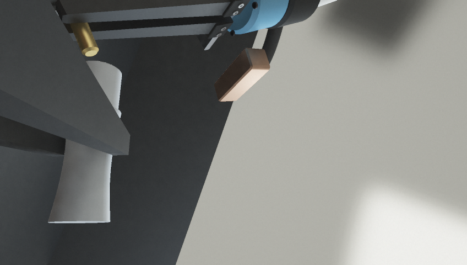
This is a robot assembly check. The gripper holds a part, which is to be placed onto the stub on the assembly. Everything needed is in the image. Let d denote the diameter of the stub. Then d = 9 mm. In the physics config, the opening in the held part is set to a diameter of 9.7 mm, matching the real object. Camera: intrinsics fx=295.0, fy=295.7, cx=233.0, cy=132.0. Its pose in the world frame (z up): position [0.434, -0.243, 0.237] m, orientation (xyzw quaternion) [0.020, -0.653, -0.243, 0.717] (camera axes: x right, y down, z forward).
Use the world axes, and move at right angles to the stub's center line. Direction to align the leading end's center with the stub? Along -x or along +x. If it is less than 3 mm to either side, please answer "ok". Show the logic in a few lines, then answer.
Move right ≈ -0.6 mm, along [-0.40, -0.55, 0.73]
Move to the far side ≈ 10.9 mm, along [-0.83, 0.55, -0.03]
x: -0.6 × -0.4 + 10.9 × -0.83 = -8.8 mm
Answer: -x
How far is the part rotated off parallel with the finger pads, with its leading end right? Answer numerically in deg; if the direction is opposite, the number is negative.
0
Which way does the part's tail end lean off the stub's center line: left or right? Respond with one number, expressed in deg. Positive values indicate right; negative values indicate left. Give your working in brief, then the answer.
Leading end at [100, 71]
50 mm back along its center line: [87, 167]
If it were straight, that would be at [137, 160]
The difference has a component of 48.1 px left
At about 2.26 px/mm, that's 48.1 / 2.26 = 21.3 mm
Its tail end leans asin(21.3 / 50) = 25° that way, so its leading end points right
Answer: -25
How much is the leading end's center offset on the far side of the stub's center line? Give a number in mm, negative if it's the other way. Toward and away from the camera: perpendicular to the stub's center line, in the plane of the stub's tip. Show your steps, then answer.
Leading end at [100, 71], stub at [91, 53]
Gap along the axis ≈ 16.2 mm
Pushed straight on, it lands at [88, 43]
Its miss has a component of 10.5 px to the near side
Scale that way ≈ 0.96 px/mm
Offset = 10.5 / 0.96 = 10.9 mm
Answer: -10.9
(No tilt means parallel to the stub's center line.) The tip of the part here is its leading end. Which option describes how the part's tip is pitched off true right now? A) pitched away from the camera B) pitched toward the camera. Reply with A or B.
A
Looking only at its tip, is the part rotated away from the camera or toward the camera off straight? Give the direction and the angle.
Away from the camera, 7°
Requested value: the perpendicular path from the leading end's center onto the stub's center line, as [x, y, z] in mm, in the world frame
[-8.9, 6.4, -0.8]
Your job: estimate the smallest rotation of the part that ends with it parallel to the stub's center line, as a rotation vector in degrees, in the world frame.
[19, -17, 5]
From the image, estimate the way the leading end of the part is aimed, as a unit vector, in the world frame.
[-0.60, -0.74, -0.30]
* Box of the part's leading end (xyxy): [77, 60, 121, 81]
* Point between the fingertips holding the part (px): [93, 146]
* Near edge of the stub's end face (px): [90, 50]
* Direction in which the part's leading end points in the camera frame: [-0.02, -0.95, 0.31]
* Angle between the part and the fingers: 90 deg
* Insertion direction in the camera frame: [-0.41, -0.91, 0.08]
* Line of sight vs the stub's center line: 63 deg
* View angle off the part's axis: 62 deg
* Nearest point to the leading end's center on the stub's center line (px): [102, 79]
